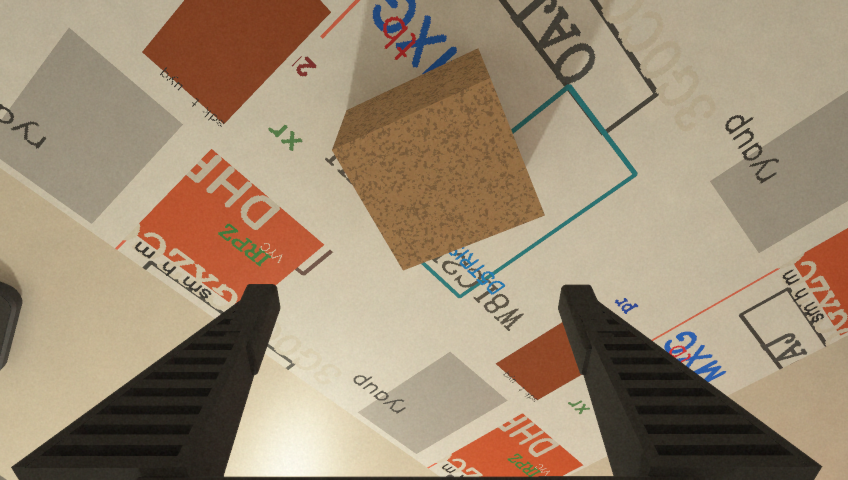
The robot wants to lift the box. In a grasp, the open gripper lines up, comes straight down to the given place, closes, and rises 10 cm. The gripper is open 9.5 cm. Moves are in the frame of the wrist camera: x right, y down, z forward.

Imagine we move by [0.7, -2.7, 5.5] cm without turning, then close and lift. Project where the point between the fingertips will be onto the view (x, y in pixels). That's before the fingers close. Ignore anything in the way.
[436, 222]

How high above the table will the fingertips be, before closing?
2.6 cm

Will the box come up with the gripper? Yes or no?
No
